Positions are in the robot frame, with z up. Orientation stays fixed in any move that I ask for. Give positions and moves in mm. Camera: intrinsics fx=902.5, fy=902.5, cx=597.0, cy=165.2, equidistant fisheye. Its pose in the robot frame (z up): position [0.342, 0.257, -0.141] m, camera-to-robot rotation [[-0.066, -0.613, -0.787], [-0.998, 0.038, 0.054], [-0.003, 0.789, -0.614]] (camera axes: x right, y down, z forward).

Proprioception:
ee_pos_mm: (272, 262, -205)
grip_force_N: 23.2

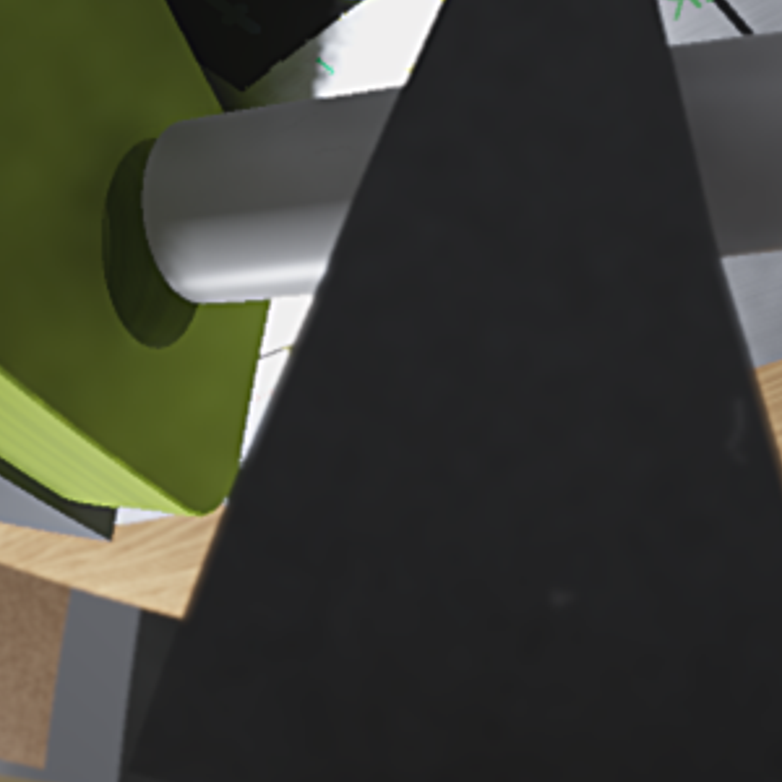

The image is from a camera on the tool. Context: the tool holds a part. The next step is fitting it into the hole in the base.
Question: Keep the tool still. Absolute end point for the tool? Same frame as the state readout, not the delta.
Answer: (272, 262, -205)
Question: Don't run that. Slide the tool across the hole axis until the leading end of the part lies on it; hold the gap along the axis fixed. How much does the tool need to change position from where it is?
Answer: (-6, 0, 0)
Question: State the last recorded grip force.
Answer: 23.2 N
